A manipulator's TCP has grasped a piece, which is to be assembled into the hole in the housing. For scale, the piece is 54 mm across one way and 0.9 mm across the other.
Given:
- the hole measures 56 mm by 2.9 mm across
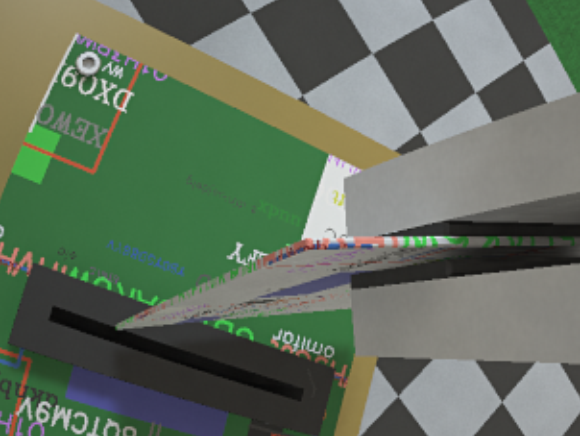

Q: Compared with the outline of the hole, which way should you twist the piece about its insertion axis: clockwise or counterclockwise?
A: Twist it clockwise.

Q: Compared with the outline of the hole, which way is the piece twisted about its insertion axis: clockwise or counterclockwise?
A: It's twisted counterclockwise.

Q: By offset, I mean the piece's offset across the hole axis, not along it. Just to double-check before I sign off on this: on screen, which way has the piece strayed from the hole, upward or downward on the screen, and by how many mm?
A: Upward, 7.4 mm

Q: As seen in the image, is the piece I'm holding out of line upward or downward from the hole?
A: upward

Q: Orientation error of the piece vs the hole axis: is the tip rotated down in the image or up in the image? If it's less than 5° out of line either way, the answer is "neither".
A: neither

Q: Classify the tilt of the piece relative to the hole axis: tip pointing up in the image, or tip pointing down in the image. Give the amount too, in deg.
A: 2° down

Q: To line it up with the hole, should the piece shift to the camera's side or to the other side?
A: the camera's side

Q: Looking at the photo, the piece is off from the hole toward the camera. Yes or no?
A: No

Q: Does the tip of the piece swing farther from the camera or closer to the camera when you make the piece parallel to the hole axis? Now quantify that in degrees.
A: 0°
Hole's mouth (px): (182, 357)
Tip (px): (246, 315)
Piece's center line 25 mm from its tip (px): (296, 302)

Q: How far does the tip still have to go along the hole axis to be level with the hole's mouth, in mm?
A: Unclear when looking along the axis: probably 0 to 15 mm. A look from the side would settle it.
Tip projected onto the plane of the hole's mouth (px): (240, 316)
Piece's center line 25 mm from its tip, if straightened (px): (296, 308)
